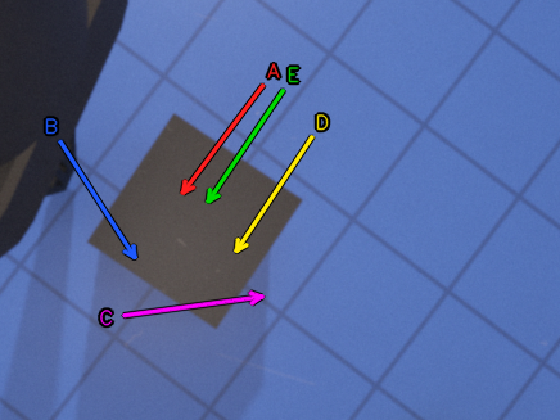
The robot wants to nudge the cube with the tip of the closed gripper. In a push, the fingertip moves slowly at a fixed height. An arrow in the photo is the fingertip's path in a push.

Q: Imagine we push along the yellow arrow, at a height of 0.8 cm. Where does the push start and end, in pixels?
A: From [311, 137] to [236, 250]

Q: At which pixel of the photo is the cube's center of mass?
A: [190, 226]

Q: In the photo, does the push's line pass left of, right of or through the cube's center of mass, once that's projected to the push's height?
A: Right of it

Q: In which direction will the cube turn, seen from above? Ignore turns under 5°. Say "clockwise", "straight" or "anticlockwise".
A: clockwise
